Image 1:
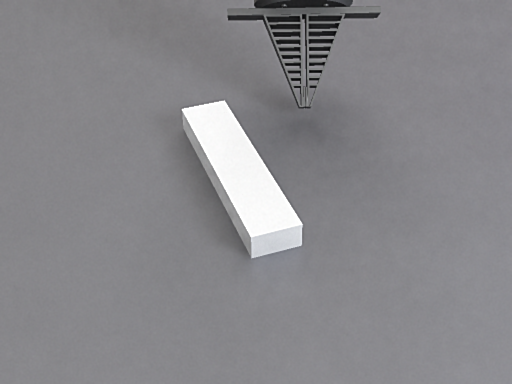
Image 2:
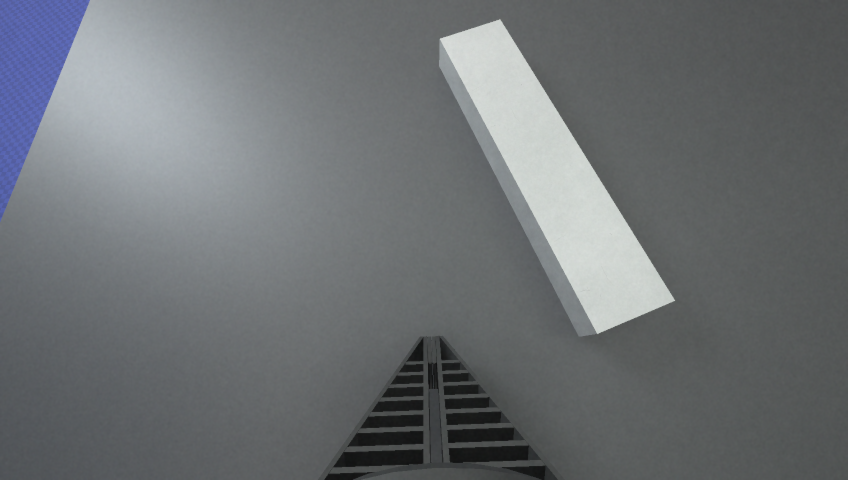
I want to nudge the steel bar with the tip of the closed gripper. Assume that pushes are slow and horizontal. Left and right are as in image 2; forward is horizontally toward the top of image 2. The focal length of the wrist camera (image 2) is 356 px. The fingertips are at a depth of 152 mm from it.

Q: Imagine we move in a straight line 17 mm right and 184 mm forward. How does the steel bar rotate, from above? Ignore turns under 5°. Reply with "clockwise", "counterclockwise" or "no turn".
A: clockwise

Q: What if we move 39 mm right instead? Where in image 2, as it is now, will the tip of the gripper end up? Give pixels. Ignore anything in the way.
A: (524, 348)

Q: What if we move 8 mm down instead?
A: (431, 349)
